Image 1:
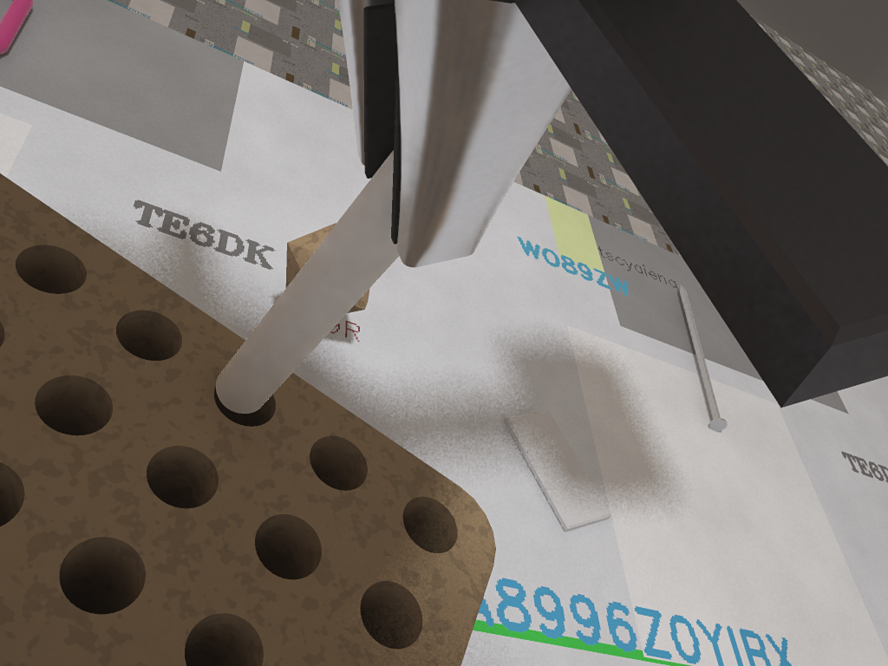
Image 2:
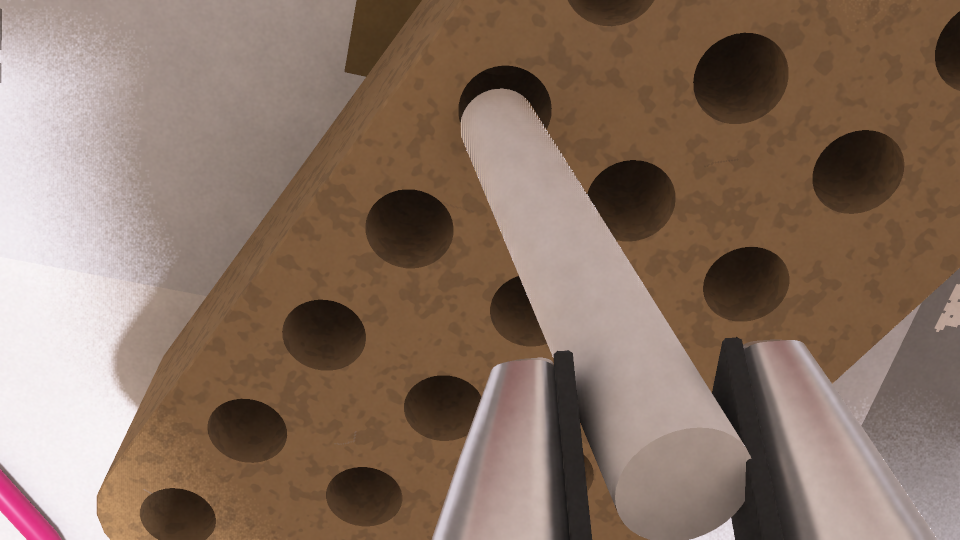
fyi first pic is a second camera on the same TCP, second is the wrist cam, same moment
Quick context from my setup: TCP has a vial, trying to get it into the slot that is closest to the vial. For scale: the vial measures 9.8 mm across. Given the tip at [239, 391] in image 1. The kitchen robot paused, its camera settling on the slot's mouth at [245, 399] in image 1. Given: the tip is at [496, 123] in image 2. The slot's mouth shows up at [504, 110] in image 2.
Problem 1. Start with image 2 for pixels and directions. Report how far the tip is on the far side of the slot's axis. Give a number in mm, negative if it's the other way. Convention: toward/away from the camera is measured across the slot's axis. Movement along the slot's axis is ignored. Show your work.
Image 2: tip at [496, 123], slot at [504, 110]
Image 1: tip at [239, 391], slot at [245, 399]
Let g be the gap along the axis, d the offset away from image 2's camera, and s the offset to the right in image 2
s ≈ -1.1 mm
In image 2 it looks 1.5 mm out along the axis: 0.34 g + 0.94 d + 0.01 s = 1.5
In image 1 it looks 0.7 mm out along the axis: 0.65 g - 0.42 d - 0.63 s = 0.7
Solving: g = 0.9 mm, d = 1.3 mm
=> +1.3

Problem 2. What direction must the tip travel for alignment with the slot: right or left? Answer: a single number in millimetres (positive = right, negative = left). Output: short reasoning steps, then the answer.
Tip at [496, 123], slot at [504, 110]
Gap along the axis ≈ 0.9 mm
Pushed straight in, it lands at [496, 120]
Its miss has a component of 8.5 px left
Scale that way ≈ 7.8 px/mm
Offset = 8.5 / 7.8 = 1.1 mm
=> +1.1

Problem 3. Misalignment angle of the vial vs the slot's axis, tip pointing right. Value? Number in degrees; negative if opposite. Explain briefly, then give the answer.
Tip at [496, 123]
50 mm back along its center line: [598, 318]
If it were straight, that would be at [504, 328]
The difference has a component of 94.4 px right
At about 11.54 px/mm, that's 94.4 / 11.54 = 8.2 mm
Its rear end leans asin(8.2 / 50) = 9° that way, so its tip points left
=> -9

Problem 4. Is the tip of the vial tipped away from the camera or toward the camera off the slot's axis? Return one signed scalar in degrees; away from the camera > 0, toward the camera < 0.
0

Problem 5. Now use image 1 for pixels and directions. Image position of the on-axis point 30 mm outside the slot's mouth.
[308, 296]

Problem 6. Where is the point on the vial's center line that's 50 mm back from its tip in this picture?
[365, 242]

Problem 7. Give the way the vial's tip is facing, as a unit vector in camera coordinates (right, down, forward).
[-0.54, 0.48, 0.69]

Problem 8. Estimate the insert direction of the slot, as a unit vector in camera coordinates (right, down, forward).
[-0.49, 0.62, 0.61]

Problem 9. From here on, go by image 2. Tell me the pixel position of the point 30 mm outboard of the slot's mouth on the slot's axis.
[510, 211]

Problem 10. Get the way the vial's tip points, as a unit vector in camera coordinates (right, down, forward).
[-0.16, -0.46, 0.87]

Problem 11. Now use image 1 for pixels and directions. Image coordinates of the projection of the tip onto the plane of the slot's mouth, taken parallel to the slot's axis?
[238, 394]

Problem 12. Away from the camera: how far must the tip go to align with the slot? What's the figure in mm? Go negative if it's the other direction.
-0.2
